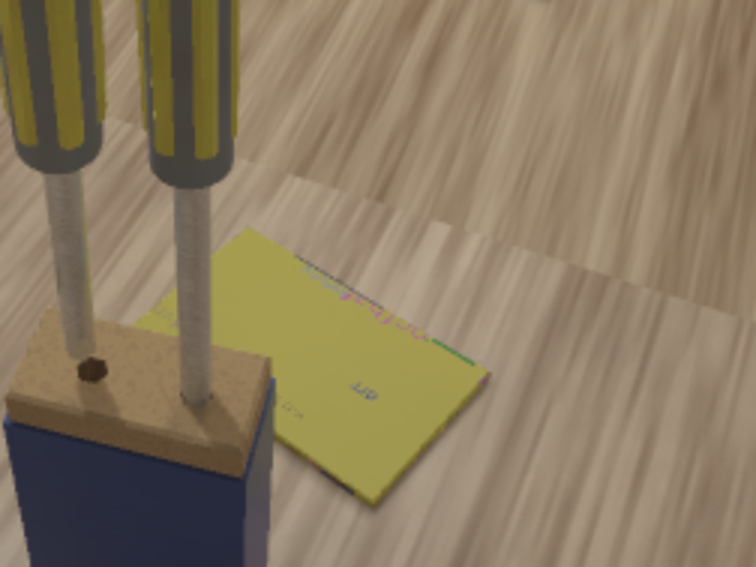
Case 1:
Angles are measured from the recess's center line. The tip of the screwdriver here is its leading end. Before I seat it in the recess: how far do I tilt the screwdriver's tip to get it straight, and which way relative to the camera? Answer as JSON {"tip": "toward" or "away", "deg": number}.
{"tip": "toward", "deg": 11.9}

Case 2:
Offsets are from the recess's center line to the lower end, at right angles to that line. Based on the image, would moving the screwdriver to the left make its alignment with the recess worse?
Yes
